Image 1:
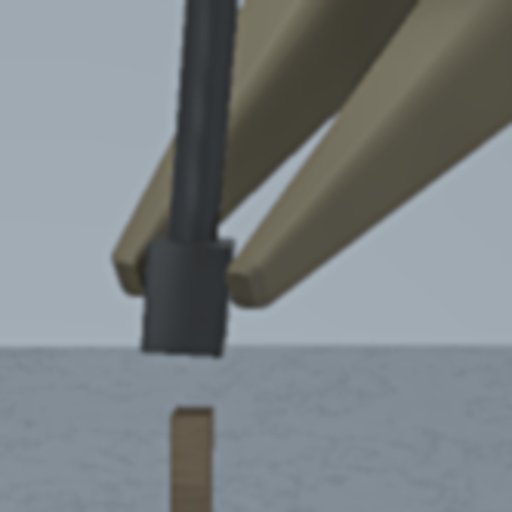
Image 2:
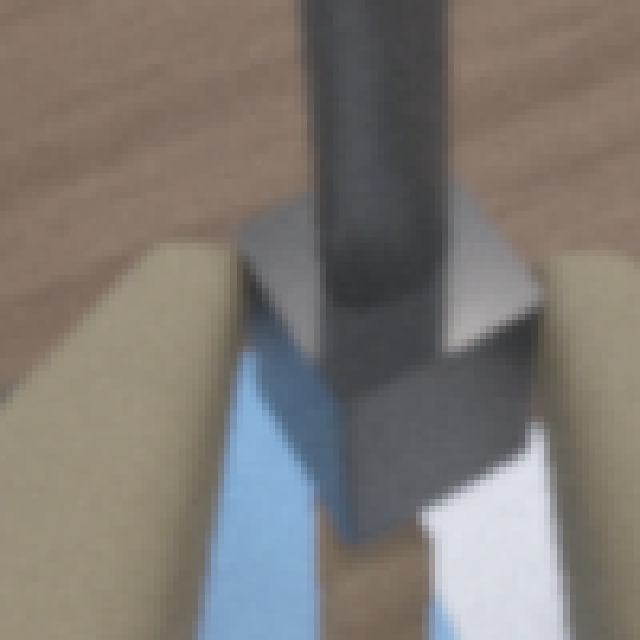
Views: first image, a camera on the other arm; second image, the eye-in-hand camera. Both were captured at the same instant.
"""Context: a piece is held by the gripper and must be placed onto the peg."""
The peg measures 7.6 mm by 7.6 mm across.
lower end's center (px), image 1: x=184, y=348
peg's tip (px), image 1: x=192, y=411
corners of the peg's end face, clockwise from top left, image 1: x=177, y=405, x=214, y=406, x=207, y=417, x=169, y=415
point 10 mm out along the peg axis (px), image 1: x=192, y=361
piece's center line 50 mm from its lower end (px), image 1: x=206, y=68
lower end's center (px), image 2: x=391, y=416
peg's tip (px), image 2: x=372, y=518
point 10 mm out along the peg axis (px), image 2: x=372, y=444
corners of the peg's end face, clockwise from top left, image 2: x=311, y=495, x=398, y=463, x=435, y=542, x=345, y=576
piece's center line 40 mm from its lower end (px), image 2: x=378, y=80
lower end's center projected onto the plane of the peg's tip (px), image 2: x=391, y=509
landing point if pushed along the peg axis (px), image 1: x=183, y=411
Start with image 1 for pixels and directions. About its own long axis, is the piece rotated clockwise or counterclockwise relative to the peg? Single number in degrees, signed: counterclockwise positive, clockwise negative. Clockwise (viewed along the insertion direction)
7
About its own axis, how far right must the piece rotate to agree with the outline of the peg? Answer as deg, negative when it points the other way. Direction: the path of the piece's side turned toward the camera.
-7
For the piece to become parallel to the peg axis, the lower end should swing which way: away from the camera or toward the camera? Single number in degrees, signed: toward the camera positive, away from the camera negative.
-4
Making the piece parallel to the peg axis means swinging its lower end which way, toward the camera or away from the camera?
away
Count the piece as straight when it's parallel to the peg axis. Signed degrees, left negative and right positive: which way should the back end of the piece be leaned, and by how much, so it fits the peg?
-4°
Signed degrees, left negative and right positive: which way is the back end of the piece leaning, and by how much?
+4°
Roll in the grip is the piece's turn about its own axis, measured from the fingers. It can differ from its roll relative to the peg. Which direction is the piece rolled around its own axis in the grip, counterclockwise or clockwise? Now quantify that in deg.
counterclockwise, 31°
